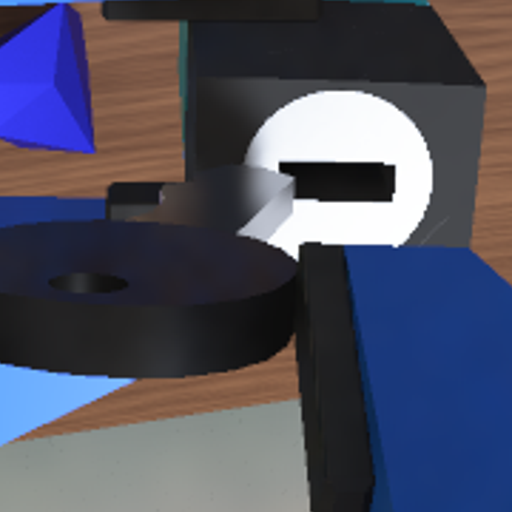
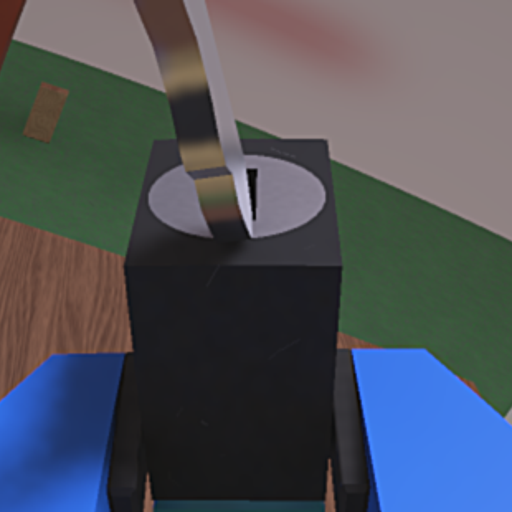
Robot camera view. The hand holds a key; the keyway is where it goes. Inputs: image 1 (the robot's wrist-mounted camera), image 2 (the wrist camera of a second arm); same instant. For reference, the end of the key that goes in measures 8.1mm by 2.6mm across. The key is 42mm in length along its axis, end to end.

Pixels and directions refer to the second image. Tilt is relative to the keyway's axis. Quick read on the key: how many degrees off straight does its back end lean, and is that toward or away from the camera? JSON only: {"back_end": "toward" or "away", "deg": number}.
{"back_end": "toward", "deg": 15}

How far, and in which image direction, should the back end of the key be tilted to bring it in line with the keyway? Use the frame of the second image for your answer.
10° to the right

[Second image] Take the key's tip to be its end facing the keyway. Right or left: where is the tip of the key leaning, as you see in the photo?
right

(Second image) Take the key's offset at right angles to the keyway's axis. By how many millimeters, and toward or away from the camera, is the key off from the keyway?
6.7 mm toward the camera.

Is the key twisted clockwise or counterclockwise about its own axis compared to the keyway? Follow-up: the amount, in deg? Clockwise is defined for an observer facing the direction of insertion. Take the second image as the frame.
0 deg

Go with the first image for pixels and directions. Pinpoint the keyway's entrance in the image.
[337, 181]

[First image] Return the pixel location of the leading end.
[246, 183]

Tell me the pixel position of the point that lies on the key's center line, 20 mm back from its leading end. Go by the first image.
[178, 240]

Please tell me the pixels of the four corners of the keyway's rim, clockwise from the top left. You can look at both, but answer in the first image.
[279, 159], [397, 163], [393, 203], [277, 200]

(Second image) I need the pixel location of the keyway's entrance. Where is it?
[236, 193]

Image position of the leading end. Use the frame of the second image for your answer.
[234, 229]

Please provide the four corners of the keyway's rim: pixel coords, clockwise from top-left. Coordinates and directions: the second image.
[219, 169], [257, 169], [256, 221], [214, 221]

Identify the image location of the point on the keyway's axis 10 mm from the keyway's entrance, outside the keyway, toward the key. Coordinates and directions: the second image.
[235, 78]

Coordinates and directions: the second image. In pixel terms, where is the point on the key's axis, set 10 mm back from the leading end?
[206, 127]

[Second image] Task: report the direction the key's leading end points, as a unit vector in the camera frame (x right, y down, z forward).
[0.15, 0.46, 0.87]

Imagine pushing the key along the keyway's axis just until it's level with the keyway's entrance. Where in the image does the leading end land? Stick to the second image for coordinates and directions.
[234, 237]

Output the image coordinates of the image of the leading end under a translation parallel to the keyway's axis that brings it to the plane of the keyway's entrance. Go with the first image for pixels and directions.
[245, 179]
